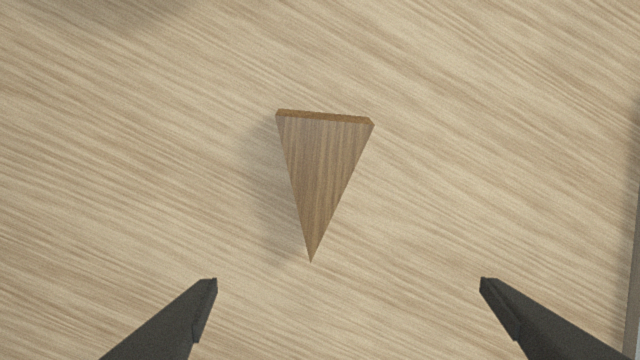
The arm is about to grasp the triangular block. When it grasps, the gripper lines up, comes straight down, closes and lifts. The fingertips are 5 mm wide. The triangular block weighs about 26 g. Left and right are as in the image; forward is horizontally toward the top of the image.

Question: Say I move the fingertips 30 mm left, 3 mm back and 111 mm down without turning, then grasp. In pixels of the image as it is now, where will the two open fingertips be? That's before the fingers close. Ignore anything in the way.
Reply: (204, 176) and (339, 177)

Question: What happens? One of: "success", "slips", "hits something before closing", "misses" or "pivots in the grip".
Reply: hits something before closing

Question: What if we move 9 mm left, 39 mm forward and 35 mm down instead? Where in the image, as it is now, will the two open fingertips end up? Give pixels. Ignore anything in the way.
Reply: (201, 112) and (421, 113)

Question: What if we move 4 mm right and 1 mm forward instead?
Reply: (231, 282) and (493, 281)

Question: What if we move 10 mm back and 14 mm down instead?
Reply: (230, 289) and (457, 288)

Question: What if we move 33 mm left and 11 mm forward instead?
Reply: (82, 246) and (354, 245)
